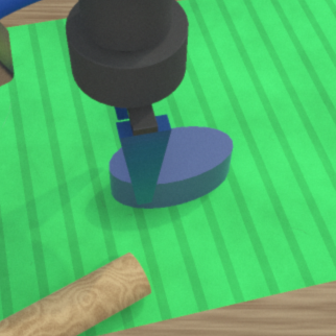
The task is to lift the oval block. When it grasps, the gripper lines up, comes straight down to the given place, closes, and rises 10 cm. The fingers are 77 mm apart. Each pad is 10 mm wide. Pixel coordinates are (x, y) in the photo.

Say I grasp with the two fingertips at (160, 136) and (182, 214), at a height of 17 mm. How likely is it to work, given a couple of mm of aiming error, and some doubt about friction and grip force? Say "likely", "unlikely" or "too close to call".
likely
